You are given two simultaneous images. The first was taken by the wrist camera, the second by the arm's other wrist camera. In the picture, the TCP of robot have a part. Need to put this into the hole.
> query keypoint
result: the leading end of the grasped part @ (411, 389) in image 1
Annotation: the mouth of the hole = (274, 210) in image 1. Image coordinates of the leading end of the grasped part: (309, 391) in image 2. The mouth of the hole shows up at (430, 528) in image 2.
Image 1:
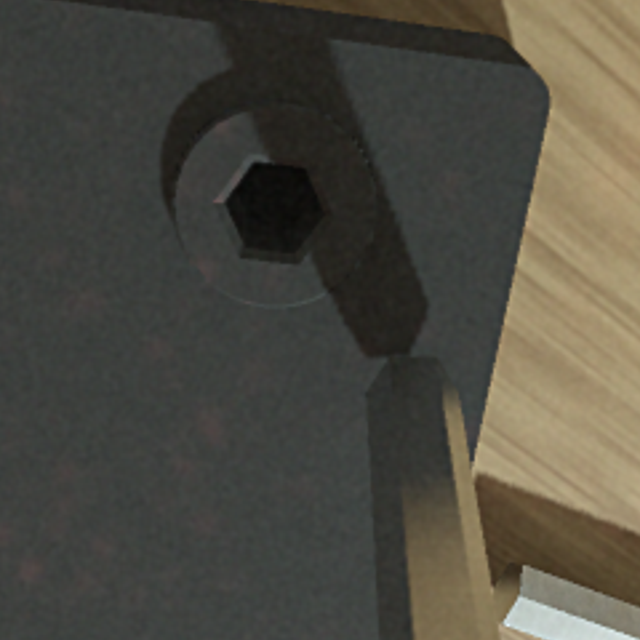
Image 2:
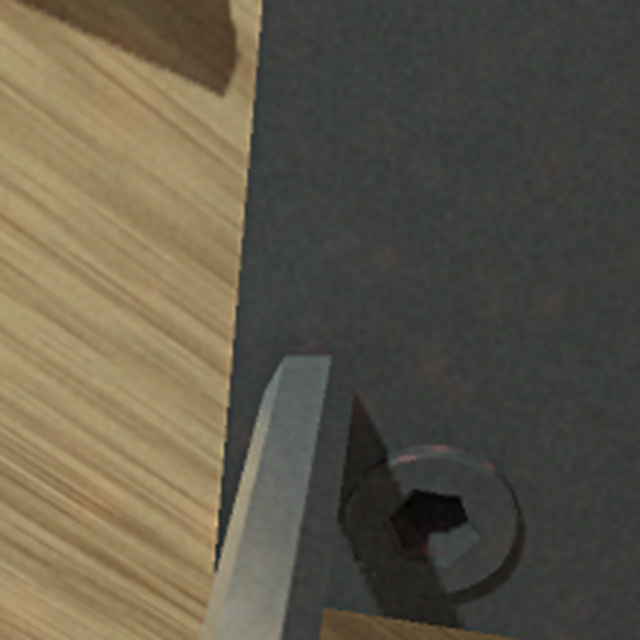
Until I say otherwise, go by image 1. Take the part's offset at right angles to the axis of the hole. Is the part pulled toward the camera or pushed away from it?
pushed
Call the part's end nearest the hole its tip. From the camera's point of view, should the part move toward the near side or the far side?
Toward the near side.
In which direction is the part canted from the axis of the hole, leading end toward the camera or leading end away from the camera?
toward
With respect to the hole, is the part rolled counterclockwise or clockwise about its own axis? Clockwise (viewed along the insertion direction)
counterclockwise
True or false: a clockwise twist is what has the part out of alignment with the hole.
False
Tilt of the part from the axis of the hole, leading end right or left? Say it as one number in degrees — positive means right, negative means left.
+2
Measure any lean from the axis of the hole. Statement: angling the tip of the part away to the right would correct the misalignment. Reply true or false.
false
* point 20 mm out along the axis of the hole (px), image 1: (272, 288)
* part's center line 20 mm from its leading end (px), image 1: (426, 516)
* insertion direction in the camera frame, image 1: [-0.04, -0.51, 0.86]
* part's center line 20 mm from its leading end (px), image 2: (289, 490)
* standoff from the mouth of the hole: 1.5 mm
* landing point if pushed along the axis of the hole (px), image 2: (311, 383)
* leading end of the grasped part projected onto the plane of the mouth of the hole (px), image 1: (410, 382)
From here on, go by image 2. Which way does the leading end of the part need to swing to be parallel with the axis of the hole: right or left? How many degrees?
right, 1°
